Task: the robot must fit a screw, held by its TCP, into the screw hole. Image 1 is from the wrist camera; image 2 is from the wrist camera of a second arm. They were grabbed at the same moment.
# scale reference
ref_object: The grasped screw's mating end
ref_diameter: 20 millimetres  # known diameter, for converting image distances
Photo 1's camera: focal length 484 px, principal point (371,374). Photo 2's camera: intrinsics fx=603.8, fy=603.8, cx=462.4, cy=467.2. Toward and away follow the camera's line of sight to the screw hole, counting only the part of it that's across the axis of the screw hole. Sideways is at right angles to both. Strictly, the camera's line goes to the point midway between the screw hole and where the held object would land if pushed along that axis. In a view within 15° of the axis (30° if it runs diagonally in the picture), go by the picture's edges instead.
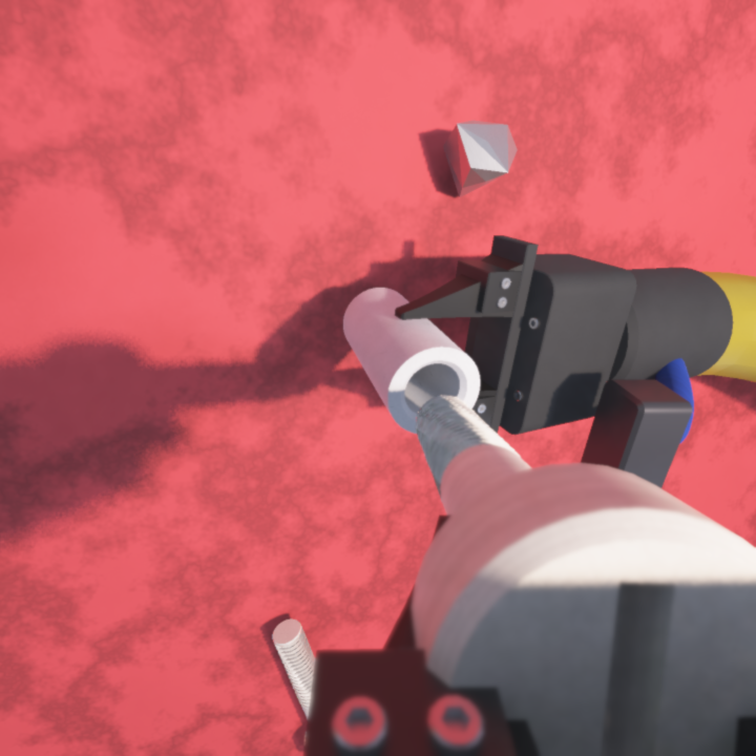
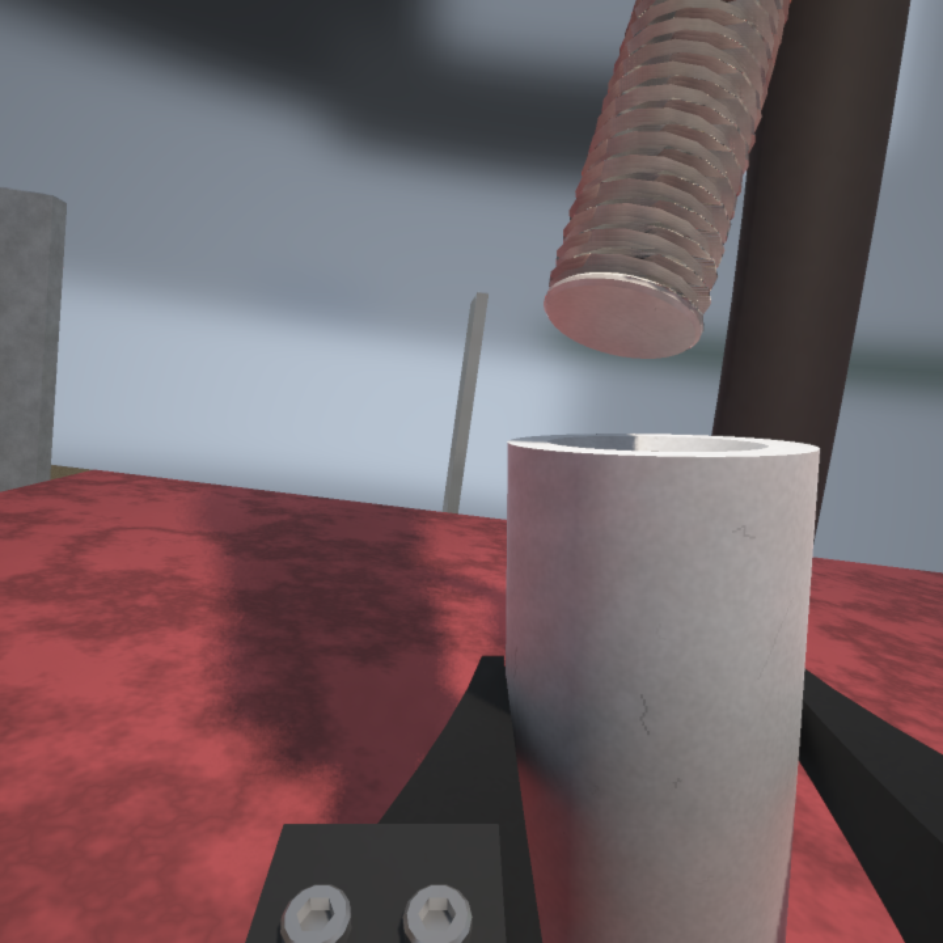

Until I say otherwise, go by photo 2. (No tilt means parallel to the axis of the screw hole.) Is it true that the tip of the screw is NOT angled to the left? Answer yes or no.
no
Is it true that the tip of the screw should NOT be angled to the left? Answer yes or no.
yes
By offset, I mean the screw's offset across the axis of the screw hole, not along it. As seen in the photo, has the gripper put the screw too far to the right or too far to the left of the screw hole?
It has put it too far to the left.
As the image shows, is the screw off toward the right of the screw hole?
No
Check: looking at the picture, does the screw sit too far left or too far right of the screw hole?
Too far left
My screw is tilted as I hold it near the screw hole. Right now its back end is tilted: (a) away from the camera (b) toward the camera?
a
